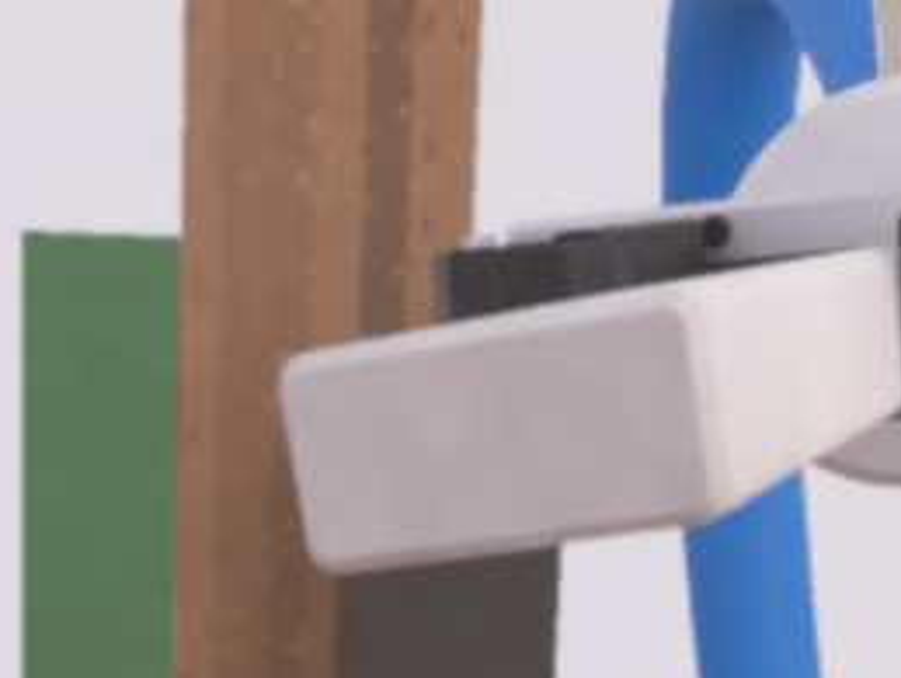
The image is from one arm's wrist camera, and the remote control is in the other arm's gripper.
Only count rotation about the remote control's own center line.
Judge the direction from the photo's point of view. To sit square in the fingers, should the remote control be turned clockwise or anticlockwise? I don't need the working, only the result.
Clockwise
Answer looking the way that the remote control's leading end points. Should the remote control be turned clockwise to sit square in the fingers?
No
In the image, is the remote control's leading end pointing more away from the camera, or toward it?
Toward
